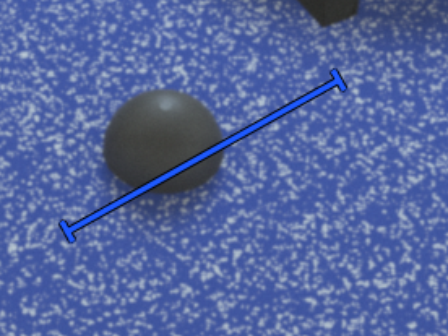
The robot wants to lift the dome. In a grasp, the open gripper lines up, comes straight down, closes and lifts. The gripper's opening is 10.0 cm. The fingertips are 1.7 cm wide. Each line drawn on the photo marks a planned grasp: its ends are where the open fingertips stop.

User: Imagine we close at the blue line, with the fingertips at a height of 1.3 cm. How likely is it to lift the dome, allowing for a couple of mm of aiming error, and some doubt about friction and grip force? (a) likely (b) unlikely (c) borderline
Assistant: b
